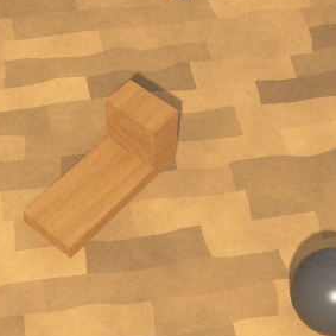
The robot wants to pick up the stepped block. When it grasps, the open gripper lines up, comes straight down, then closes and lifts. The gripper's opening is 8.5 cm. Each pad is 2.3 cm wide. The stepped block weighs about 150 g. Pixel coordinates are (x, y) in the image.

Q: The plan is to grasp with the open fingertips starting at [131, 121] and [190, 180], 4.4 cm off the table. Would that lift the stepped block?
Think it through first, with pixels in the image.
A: Way in: a finger hits the stepped block at [120, 108].
Answer: No
